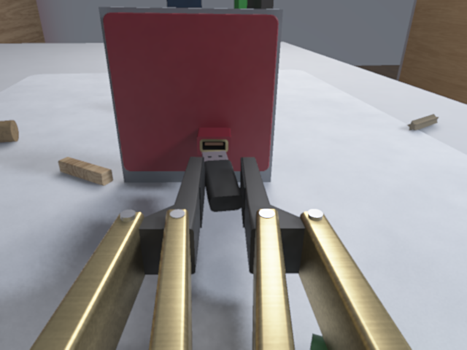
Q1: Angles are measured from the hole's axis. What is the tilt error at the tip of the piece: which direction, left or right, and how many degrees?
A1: Left, 8°

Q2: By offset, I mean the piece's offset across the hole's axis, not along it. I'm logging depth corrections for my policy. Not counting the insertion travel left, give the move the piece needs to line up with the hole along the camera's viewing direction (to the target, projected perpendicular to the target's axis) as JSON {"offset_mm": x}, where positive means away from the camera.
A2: {"offset_mm": -1.0}

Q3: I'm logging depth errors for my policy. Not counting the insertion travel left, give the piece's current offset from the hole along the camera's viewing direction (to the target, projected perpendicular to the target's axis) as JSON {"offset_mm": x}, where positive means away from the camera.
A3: {"offset_mm": 1.0}

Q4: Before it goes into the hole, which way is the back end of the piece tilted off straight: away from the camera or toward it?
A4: The back end is tilted 4° away from the camera.

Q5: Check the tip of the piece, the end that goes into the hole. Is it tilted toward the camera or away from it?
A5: Toward the camera

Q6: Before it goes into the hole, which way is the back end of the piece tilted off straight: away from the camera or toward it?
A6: The back end is tilted 4° away from the camera.
